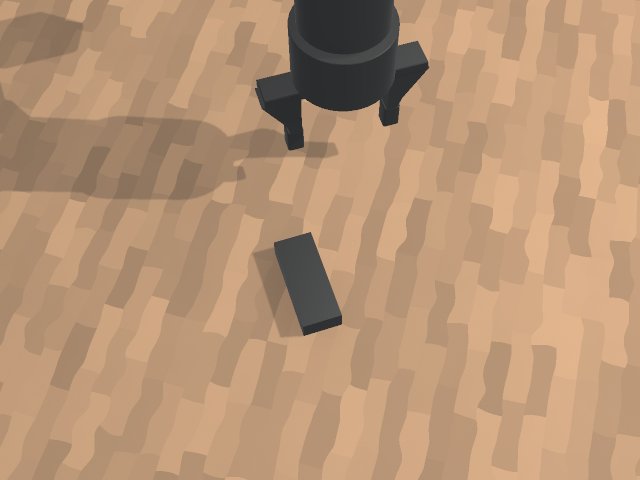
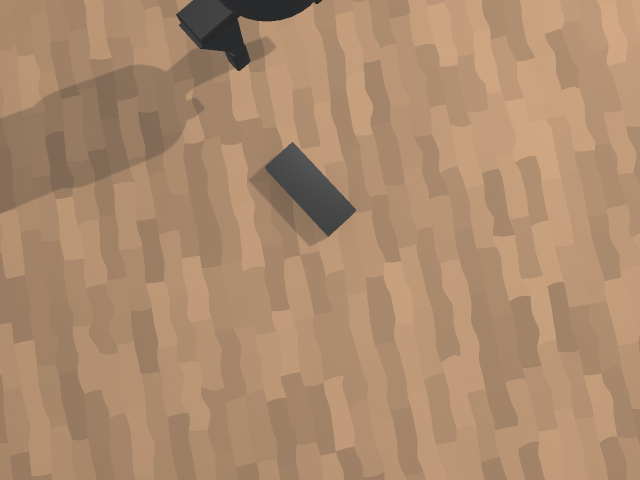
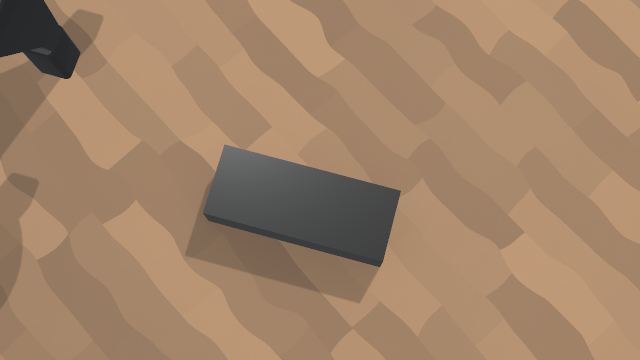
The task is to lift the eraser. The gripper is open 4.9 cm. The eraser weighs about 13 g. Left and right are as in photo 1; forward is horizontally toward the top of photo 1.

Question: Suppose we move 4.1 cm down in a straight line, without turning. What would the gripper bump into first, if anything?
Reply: The table
